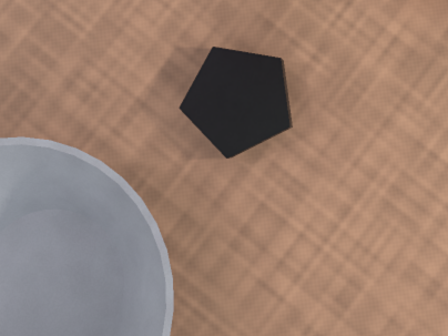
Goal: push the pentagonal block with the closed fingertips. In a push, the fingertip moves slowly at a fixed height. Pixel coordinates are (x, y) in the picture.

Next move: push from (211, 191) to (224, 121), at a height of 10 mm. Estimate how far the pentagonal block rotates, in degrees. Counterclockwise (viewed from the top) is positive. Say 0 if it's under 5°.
0
